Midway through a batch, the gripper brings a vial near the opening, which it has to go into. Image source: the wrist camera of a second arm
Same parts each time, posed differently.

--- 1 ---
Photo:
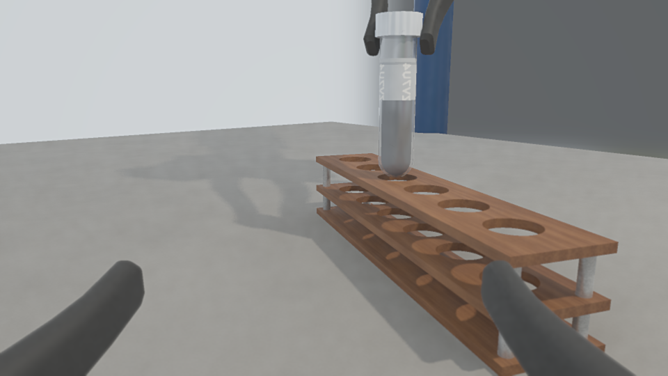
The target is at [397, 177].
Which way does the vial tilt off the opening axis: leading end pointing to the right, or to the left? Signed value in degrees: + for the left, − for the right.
0

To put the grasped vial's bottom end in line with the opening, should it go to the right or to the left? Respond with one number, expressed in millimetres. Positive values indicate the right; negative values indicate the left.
+0.9

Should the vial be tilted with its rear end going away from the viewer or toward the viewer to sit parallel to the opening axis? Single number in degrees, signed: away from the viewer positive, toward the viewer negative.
0
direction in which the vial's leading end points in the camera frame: [0.01, 0.98, 0.22]

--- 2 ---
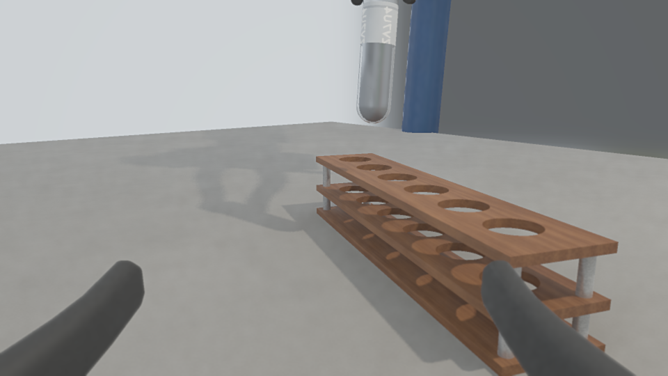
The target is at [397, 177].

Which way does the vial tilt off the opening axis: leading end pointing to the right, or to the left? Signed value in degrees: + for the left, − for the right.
+3

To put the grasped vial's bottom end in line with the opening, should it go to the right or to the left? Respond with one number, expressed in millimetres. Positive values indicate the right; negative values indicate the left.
+13.2

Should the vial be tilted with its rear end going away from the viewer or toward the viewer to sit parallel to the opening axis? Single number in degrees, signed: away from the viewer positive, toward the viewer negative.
-6
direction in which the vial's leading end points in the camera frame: [-0.06, 0.99, 0.12]

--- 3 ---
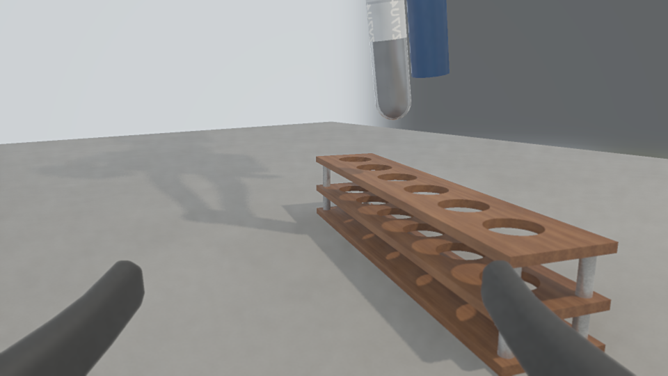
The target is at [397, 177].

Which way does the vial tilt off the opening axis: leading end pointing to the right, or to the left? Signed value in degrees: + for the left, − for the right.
-6

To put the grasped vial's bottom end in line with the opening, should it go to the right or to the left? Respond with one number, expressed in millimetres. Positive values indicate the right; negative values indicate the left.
+1.9

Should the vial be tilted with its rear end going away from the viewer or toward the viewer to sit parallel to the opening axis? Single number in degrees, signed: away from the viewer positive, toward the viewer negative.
+7
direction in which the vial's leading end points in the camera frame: [0.12, 0.94, 0.31]

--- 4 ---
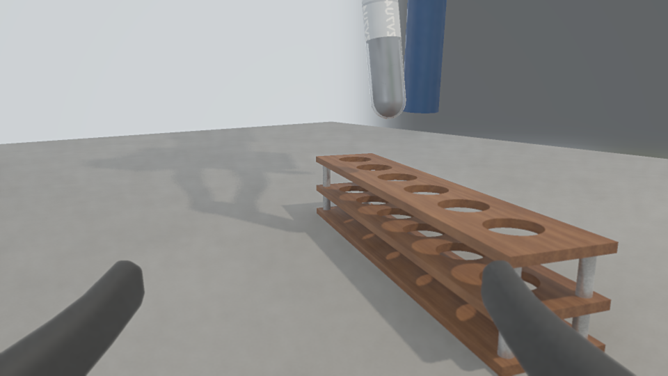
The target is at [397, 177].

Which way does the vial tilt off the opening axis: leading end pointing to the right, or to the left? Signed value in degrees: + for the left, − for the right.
-6

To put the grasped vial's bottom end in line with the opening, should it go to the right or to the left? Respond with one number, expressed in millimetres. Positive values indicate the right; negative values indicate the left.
+4.4

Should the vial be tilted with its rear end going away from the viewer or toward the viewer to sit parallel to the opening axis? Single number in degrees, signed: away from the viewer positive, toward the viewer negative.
-6
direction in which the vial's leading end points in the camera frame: [0.10, 0.99, 0.10]

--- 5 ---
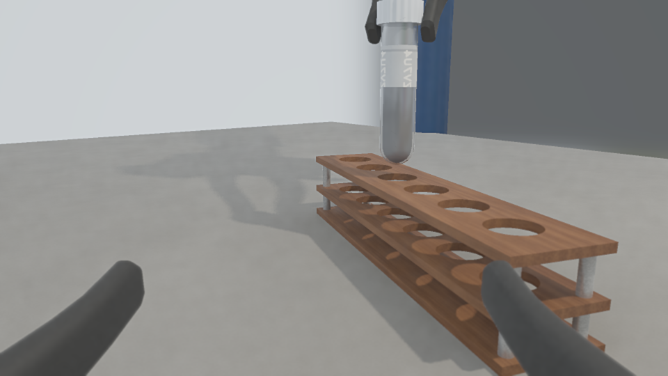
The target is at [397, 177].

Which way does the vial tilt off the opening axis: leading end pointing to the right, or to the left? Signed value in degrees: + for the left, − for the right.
0

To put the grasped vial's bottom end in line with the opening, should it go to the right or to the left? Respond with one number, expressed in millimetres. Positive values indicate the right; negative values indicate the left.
+0.5

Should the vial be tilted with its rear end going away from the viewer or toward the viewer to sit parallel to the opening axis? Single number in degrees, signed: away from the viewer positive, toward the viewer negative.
0
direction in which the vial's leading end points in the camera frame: [0.01, 0.98, 0.22]

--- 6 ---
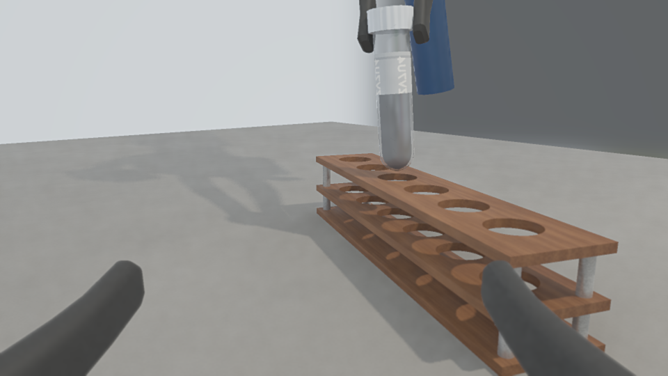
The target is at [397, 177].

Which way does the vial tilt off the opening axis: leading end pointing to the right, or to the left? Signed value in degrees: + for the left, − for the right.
-4

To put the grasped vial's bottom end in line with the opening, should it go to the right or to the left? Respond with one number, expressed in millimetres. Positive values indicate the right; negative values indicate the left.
-0.1

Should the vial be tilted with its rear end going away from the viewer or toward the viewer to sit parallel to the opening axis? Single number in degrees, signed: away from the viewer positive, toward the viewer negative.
0
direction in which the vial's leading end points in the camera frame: [0.07, 0.98, 0.20]

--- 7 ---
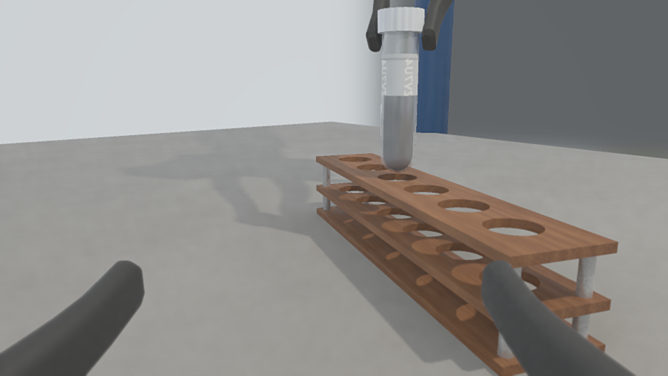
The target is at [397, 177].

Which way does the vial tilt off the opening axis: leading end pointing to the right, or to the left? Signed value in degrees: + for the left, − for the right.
0

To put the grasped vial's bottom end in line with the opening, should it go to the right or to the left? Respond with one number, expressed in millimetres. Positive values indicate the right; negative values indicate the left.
0.0

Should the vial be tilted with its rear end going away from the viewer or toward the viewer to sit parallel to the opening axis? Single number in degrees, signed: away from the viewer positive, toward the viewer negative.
0
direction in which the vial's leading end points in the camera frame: [0.01, 0.98, 0.22]

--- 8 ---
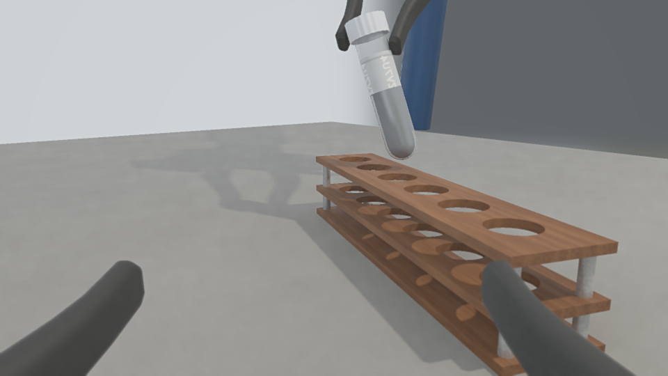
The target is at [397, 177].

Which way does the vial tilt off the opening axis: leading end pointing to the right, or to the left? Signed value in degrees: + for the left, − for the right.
-18

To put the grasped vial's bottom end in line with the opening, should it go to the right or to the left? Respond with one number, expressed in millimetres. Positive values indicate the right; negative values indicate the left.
-4.2

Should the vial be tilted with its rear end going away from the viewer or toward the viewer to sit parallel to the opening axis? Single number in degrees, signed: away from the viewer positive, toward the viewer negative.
-5
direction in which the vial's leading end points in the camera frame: [0.29, 0.95, 0.08]
